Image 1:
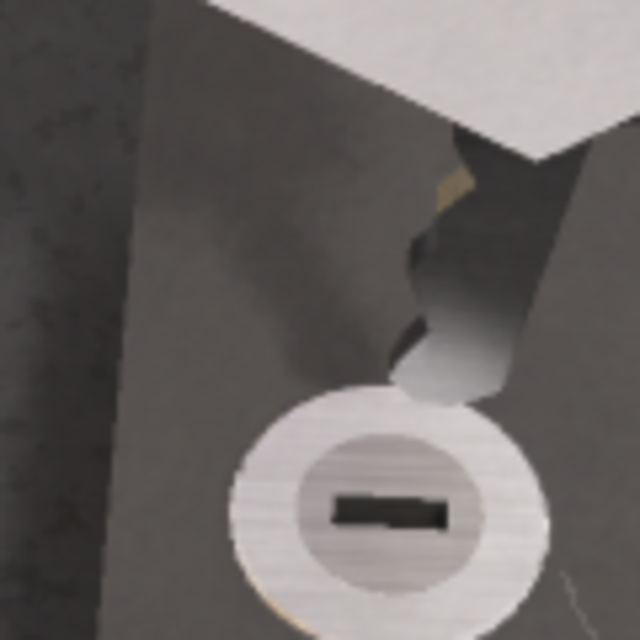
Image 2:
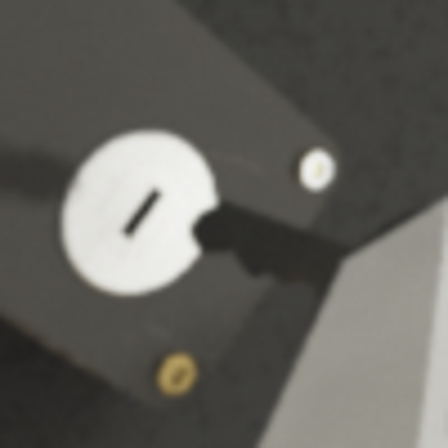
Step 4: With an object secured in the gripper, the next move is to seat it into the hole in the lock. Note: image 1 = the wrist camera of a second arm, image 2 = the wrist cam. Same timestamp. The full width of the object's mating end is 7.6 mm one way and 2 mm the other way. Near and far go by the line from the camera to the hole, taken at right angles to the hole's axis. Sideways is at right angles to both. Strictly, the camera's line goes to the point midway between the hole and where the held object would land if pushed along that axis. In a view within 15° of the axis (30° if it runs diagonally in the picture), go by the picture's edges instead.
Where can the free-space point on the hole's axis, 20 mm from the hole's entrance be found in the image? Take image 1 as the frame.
[424, 347]

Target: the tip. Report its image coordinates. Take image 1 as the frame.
[435, 391]

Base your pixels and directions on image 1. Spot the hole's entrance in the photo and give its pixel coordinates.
[389, 512]

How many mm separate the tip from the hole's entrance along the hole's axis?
15 mm

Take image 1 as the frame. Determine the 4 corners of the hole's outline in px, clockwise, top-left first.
[332, 494], [446, 500], [446, 531], [331, 525]

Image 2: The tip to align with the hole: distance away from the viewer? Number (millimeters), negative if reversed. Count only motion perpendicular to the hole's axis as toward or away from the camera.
0

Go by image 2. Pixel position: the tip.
[197, 221]

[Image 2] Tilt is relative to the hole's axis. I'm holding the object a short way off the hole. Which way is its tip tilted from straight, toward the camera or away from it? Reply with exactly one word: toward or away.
toward

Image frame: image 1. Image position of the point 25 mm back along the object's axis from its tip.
[500, 172]

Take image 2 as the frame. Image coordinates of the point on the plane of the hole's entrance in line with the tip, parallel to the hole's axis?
[148, 205]

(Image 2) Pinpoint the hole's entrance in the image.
[142, 212]

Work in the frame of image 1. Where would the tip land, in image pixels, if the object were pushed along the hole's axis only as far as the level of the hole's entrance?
[407, 514]

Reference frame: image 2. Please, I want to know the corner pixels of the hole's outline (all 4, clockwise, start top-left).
[153, 183], [166, 193], [130, 242], [117, 232]

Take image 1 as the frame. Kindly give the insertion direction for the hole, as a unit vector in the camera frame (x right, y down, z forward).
[0.01, 0.44, 0.90]

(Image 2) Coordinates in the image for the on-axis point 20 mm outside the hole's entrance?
[207, 235]
